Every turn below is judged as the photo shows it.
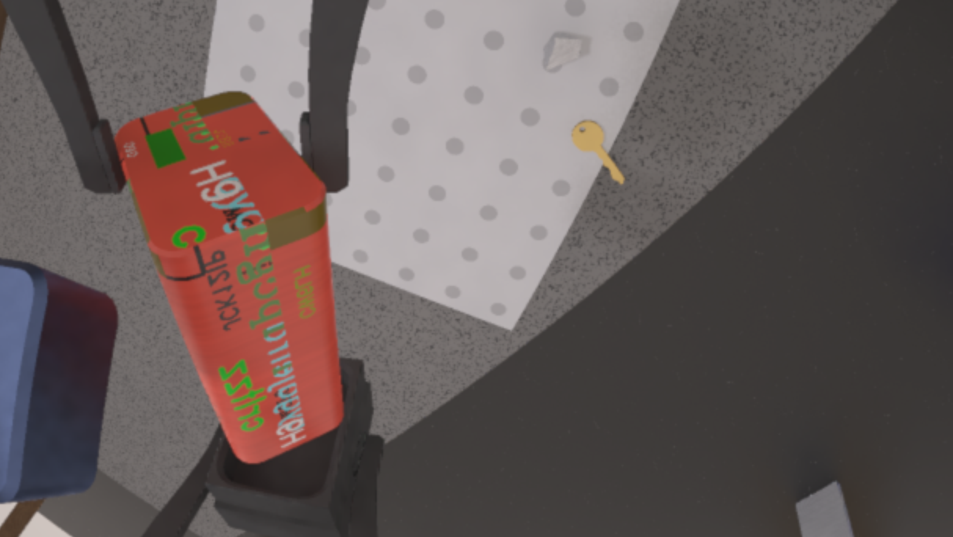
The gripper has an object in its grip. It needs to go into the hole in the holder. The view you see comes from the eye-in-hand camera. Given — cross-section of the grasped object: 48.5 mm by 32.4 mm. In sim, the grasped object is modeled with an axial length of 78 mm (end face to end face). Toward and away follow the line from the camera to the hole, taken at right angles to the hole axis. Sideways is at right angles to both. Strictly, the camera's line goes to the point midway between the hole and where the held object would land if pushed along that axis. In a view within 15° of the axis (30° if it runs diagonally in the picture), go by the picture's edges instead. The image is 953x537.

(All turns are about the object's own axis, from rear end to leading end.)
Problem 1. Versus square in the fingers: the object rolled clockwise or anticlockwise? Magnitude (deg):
30.6° anticlockwise
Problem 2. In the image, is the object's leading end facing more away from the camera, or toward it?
Away
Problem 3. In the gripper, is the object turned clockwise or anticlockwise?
Anticlockwise
